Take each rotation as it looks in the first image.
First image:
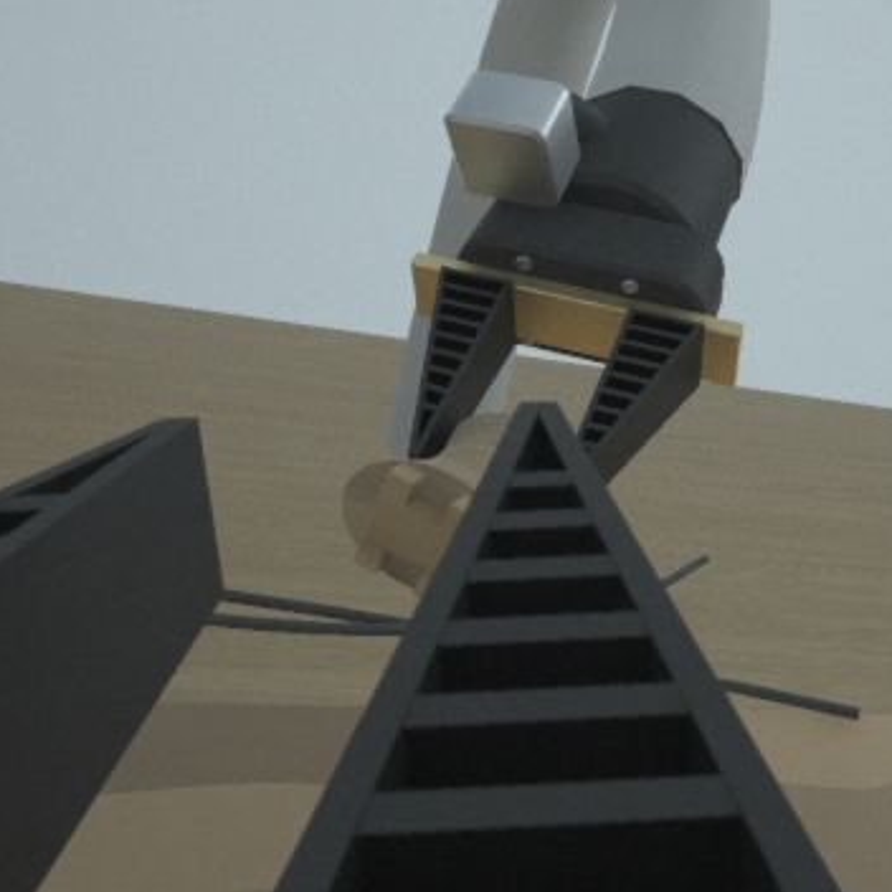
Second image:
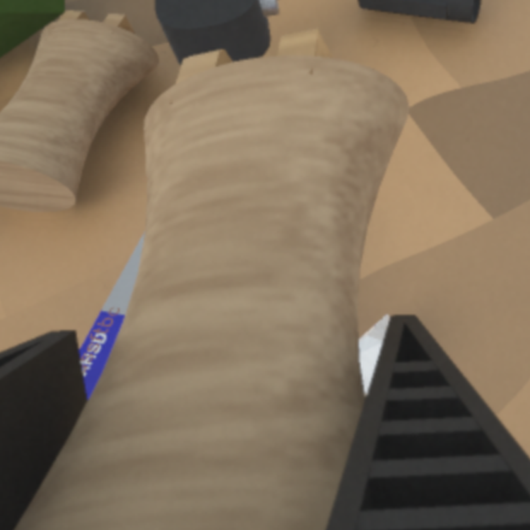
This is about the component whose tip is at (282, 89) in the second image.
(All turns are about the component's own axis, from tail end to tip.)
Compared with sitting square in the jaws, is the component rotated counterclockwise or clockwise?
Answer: Clockwise
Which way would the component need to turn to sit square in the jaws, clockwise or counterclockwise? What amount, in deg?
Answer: Counterclockwise, 12.3°
